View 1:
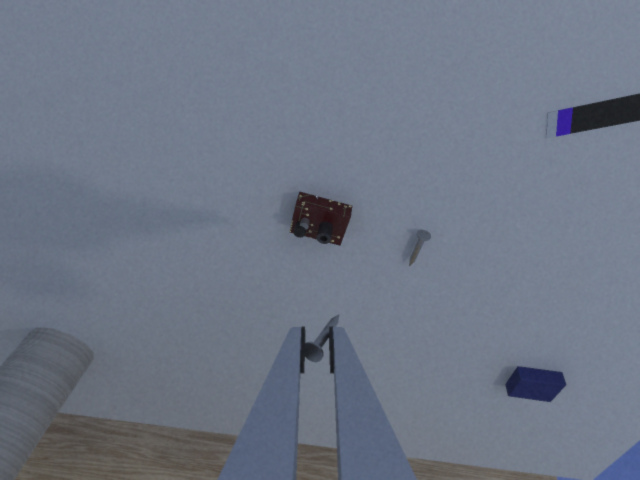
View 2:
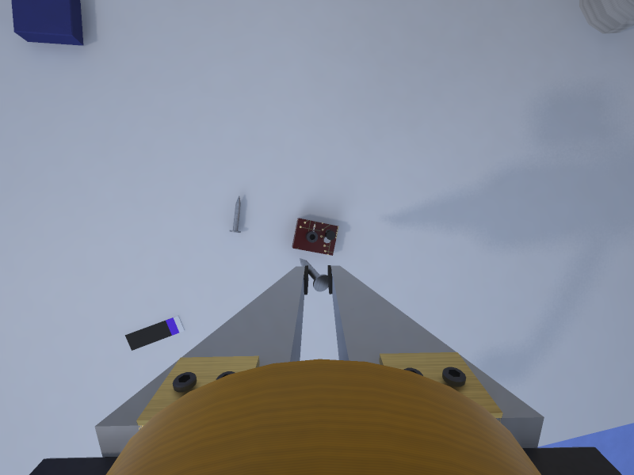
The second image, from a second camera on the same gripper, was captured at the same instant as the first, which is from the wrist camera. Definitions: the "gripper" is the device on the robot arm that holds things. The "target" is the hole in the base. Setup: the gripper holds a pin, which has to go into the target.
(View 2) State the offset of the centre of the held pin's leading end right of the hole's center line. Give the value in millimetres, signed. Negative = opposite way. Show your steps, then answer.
Leading end at (300, 258), hole at (312, 237)
Gap along the axis ≈ 58.5 mm
Pushed straight in, it lands at (292, 248)
Its miss has a component of 19.5 px left
Scale that way ≈ 1.31 px/mm
Offset = 19.5 / 1.31 = 14.9 mm
Answer: -14.9
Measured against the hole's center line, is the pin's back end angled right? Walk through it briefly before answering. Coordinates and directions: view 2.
Leading end at (300, 258)
20 mm back along its center line: (314, 275)
If it were straight, that would be at (303, 264)
The difference has a component of 11.4 px right
At about 2.0 px/mm, that's 11.4 / 2.0 = 5.7 mm
Its back end leans asin(5.7 / 20) = 17° that way, so its leading end points left
Answer: yes
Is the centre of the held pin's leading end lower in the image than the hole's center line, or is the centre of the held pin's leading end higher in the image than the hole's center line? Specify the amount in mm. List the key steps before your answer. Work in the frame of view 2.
Leading end at (300, 258), hole at (312, 237)
Gap along the axis ≈ 58.5 mm
Pushed straight in, it lands at (292, 248)
Its miss has a component of 11.1 px down in the image
Scale that way ≈ 1.31 px/mm
Offset = 11.1 / 1.31 = 8.5 mm
Answer: 8.5 mm lower
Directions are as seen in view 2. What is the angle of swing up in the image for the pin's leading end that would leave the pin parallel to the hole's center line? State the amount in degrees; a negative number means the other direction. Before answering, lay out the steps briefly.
Leading end at (300, 258)
20 mm back along its center line: (314, 275)
If it were straight, that would be at (303, 264)
The difference has a component of 12.0 px down in the image
At about 2.0 px/mm, that's 12.0 / 2.0 = 6.0 mm
Its back end leans asin(6.0 / 20) = 17° that way, so its leading end points up in the image
Answer: -17
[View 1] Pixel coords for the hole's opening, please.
(323, 238)
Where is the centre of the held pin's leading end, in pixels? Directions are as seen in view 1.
(338, 314)
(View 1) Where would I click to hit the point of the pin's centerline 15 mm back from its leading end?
(325, 333)
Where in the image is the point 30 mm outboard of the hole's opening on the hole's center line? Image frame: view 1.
(315, 276)
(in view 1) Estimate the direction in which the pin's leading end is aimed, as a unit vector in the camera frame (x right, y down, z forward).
[0.41, -0.36, 0.84]
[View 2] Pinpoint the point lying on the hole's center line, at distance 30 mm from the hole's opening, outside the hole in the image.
(318, 239)
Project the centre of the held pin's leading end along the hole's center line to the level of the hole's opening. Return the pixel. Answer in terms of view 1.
(350, 230)
